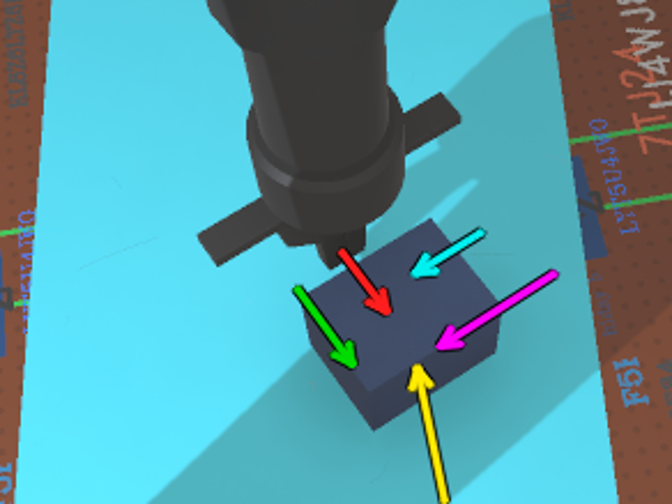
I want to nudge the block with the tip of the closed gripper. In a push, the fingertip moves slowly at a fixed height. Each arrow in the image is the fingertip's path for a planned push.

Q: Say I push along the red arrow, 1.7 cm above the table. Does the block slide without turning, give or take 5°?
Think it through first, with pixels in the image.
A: The push goes from [341, 252] to [386, 311].
In the image, it goes mostly down.
The center of mass is at [401, 326]. Projected to the push's height, it's at [401, 331].
The push's line passes through the center of mass.
Pushing down, through the center of mass, slides it with almost no turn.
Answer: Yes
